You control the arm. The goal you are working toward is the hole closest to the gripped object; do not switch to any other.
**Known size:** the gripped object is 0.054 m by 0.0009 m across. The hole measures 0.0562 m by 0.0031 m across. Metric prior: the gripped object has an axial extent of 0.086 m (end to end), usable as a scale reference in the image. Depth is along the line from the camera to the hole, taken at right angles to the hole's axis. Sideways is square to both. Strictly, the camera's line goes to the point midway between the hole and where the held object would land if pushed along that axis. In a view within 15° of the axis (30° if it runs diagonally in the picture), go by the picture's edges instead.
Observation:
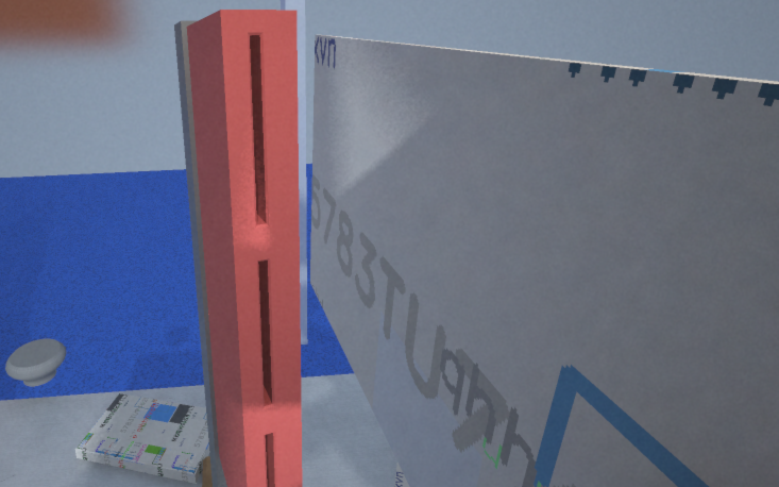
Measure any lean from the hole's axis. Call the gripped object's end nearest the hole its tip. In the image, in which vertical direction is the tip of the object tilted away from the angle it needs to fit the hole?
Up
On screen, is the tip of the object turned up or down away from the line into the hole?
up
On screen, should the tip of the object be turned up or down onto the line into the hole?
down
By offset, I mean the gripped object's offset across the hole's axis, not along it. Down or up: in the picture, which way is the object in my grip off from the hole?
down
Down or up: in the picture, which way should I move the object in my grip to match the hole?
up
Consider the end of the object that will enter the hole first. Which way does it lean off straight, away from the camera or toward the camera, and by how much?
Away from the camera, 5°
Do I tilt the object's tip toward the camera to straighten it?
Yes.
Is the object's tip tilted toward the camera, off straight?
No.
